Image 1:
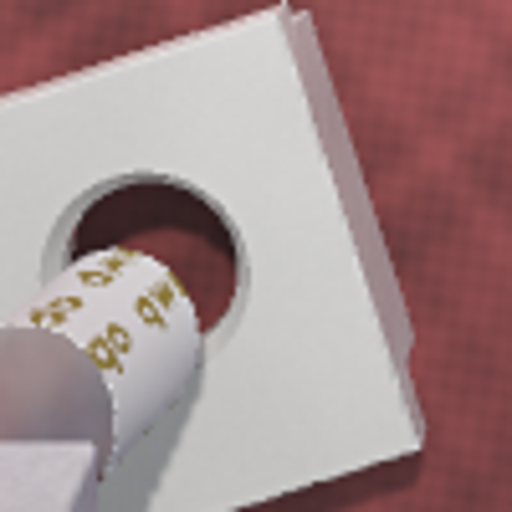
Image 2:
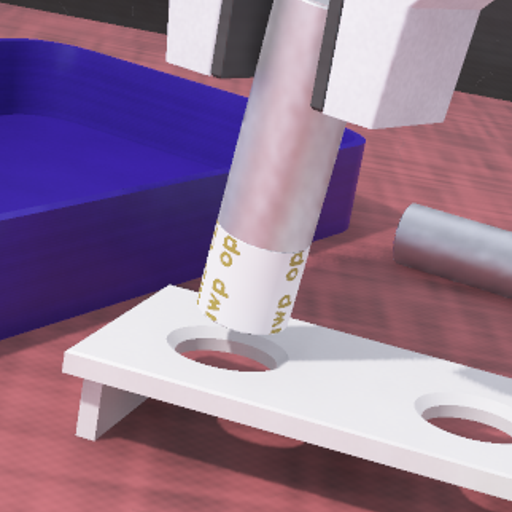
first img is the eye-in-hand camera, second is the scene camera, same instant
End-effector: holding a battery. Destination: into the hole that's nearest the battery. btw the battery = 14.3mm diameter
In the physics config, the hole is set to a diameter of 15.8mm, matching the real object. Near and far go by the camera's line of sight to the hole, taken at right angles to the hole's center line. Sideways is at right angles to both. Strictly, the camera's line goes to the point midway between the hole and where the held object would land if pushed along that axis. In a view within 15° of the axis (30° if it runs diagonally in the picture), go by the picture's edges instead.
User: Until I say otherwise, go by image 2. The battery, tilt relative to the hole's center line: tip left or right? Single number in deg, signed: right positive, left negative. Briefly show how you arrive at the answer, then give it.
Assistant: Tip at [242, 313]
30 mm back along its center line: [292, 129]
If it were straight, that would be at [276, 119]
The difference has a component of 17.3 px right
At about 6.96 px/mm, that's 17.3 / 6.96 = 2.5 mm
Its rear end leans asin(2.5 / 30) = 5° that way, so its tip points left
=> -5

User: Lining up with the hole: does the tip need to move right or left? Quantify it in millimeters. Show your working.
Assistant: Tip at [242, 313], hole at [227, 348]
Gap along the axis ≈ 5.3 mm
Pushed straight in, it lands at [236, 345]
Its miss has a component of 7.9 px right
Scale that way ≈ 6.57 px/mm
Offset = 7.9 / 6.57 = 1.2 mm
=> 1.2 mm left

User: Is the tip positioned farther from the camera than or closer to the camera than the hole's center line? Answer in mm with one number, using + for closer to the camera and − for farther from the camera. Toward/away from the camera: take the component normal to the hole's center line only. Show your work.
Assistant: Image 2: tip at [242, 313], hole at [227, 348]
Image 1: tip at [121, 333], hole at [144, 278]
Let g be the gap along the axis, d the offset away from image 2's camera, and s the offset to the right in image 2
s ≈ 1.2 mm
In image 2 it looks 5.6 mm out along the axis: 0.94 g + 0.34 d = 5.6
In image 1 it looks 1.2 mm across the axis (right is positive): 0.94 d - 0.34 s = 1.2
Solving: g = 5.3 mm, d = 1.7 mm
=> -1.7

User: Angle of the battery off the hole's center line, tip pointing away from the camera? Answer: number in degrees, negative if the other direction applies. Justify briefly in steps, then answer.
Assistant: If it were straight, the battery would be seen about 72° from end-on
It's seen about 65° from end-on
Its rear end leans 72 - 65 = 7° closer to the camera, so its tip points farther from the camera
=> +7
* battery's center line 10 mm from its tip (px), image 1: [56, 393]
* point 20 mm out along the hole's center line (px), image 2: [249, 222]
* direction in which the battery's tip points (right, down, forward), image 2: [-0.28, 0.84, 0.46]
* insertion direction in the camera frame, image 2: [-0.20, 0.91, 0.36]
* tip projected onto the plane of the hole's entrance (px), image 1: [144, 301]
